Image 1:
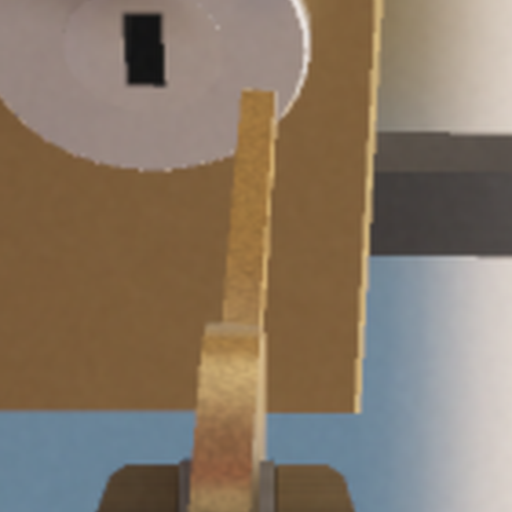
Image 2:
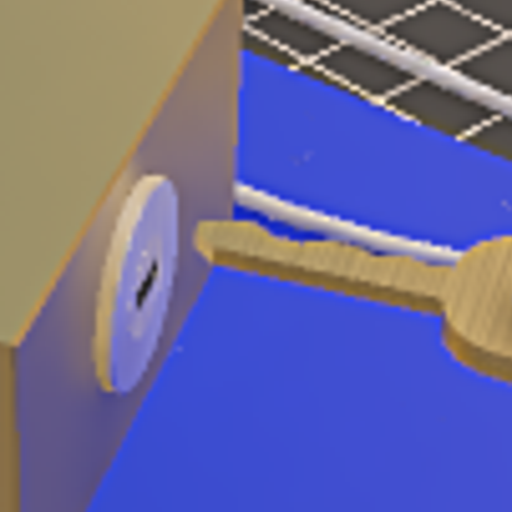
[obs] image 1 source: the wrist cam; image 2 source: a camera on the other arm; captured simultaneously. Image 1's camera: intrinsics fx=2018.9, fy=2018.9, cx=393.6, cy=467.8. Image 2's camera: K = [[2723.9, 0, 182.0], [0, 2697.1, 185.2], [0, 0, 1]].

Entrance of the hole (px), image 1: (144, 50)
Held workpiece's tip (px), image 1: (260, 99)
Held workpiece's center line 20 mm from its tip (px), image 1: (246, 281)
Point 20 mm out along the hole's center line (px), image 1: (132, 223)
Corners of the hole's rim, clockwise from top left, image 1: (121, 11), (162, 12), (165, 86), (126, 86)
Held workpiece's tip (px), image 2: (197, 233)
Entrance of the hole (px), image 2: (146, 285)
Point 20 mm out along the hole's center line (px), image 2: (307, 318)
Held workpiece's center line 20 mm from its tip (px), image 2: (362, 271)
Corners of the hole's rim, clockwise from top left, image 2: (156, 258), (155, 279), (136, 314), (136, 292)
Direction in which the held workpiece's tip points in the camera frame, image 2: [-0.95, -0.22, 0.20]
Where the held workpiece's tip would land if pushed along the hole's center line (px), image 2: (147, 223)
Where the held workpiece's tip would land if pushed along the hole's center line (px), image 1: (260, 48)
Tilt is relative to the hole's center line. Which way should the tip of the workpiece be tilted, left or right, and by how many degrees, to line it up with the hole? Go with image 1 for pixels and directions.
Left, 2 degrees
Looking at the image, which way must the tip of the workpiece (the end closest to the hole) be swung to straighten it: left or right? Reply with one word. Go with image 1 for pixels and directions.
left
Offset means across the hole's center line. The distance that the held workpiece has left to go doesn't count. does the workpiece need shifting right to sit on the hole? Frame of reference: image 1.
no
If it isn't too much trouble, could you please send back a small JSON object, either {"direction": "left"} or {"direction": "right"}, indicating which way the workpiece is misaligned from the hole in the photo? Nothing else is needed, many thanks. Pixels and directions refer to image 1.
{"direction": "right"}
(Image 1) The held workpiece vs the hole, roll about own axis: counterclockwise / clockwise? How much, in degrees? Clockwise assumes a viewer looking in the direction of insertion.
0°
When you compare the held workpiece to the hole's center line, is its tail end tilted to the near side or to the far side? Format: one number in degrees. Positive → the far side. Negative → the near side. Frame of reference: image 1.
0
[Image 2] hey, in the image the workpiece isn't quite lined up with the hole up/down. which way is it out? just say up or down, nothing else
up
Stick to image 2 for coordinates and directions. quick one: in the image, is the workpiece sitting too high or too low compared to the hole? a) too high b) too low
a
